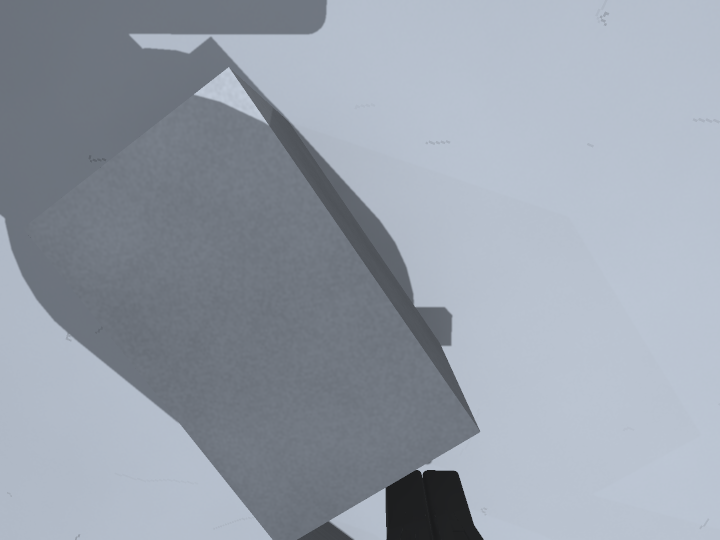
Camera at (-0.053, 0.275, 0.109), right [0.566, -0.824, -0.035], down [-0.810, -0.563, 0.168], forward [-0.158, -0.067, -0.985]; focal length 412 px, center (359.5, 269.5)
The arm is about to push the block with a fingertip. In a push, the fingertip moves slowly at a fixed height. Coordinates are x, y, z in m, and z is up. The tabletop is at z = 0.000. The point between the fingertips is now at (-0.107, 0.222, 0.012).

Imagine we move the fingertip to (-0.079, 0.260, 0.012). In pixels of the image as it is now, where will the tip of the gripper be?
(363, 322)

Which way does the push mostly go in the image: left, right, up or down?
up

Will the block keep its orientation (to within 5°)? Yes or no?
No
